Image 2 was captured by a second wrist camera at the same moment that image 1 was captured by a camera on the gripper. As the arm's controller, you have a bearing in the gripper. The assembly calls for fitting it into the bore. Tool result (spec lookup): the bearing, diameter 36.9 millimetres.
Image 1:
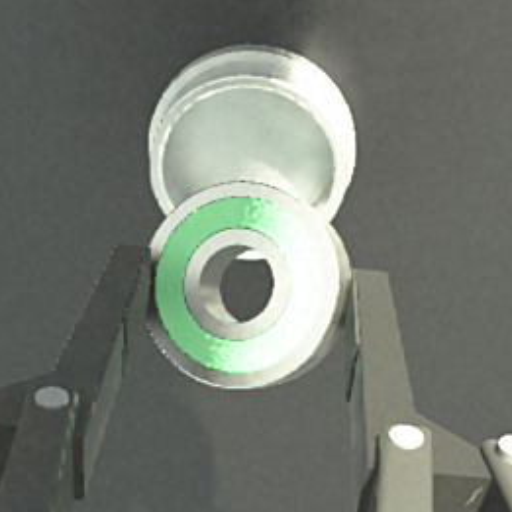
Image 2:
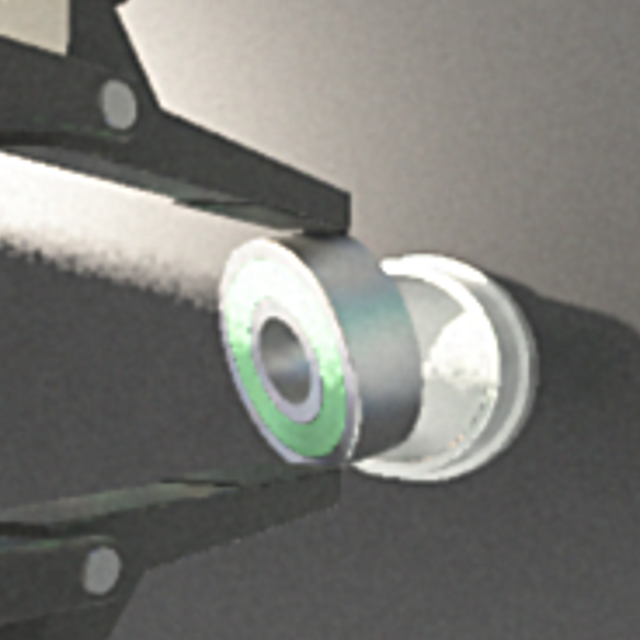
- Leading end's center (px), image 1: (255, 288)
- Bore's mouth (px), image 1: (247, 171)
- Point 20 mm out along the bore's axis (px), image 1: (241, 210)
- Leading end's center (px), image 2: (350, 342)
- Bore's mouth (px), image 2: (394, 368)
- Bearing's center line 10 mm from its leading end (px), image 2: (292, 358)
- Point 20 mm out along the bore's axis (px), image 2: (342, 368)
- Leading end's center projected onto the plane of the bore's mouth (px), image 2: (439, 348)
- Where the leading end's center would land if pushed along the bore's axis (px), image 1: (264, 211)
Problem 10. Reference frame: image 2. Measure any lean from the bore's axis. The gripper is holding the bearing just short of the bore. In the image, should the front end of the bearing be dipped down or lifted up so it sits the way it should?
down
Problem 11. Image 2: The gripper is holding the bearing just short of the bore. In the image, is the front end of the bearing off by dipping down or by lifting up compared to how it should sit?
up
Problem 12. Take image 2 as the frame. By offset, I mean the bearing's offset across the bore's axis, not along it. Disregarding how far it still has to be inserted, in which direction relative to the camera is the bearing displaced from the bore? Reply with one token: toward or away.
toward
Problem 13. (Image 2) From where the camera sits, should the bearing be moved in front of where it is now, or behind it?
behind
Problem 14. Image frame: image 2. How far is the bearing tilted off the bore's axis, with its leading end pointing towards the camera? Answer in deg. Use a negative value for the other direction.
31
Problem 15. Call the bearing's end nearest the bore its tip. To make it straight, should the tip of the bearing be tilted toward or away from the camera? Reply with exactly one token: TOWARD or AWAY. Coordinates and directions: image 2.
AWAY
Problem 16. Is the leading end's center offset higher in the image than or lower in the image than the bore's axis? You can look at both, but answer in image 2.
Higher
